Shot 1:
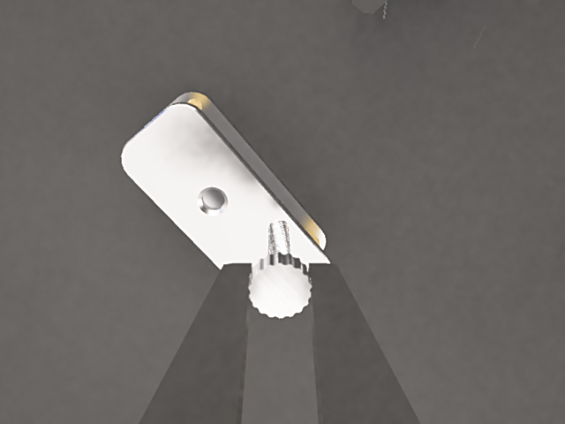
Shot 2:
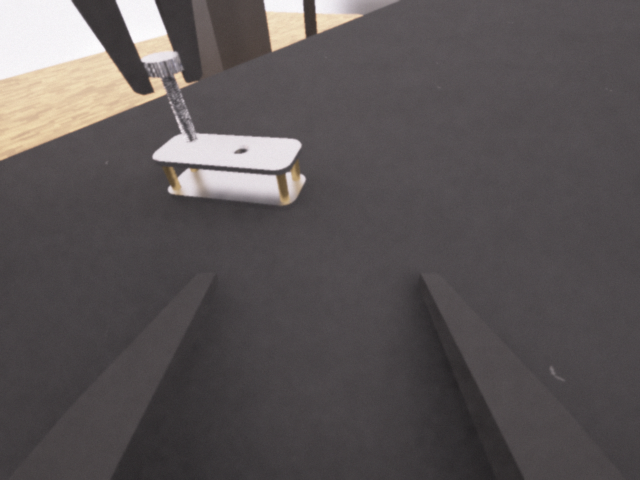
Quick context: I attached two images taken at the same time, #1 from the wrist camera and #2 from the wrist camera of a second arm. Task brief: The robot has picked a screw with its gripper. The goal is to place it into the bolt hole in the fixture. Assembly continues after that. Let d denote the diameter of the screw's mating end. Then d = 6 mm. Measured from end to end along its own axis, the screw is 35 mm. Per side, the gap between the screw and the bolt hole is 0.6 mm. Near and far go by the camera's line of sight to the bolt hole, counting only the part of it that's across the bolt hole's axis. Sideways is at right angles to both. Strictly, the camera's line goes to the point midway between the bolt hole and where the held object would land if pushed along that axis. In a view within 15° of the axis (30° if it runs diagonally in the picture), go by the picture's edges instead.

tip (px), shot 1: (278, 227)
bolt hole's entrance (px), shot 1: (212, 201)
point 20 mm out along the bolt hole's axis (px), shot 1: (203, 228)
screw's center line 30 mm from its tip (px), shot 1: (279, 280)
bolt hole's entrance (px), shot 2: (240, 149)
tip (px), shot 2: (191, 140)
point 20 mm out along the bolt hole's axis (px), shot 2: (230, 109)
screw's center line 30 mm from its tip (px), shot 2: (165, 70)
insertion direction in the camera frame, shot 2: [0.07, 0.72, 0.69]
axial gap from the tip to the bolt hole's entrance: 11 mm
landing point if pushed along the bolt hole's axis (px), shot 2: (199, 160)
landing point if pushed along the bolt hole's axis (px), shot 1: (278, 213)
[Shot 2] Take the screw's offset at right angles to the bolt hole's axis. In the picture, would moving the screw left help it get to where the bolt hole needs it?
No
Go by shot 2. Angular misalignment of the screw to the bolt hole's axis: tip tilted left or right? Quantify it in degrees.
right, 1°
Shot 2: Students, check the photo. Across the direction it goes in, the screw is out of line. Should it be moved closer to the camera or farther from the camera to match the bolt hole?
Farther
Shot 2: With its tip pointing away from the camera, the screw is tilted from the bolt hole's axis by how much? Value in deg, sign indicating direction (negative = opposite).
1
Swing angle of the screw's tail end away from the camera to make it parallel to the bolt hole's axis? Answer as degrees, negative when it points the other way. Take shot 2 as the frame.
1
